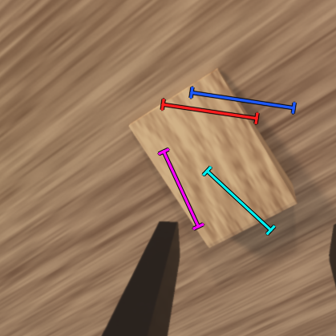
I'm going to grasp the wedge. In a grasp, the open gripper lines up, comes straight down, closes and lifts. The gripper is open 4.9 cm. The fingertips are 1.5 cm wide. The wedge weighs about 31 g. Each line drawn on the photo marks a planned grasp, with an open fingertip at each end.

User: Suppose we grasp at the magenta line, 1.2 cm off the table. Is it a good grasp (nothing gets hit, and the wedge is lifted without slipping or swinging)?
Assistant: No.
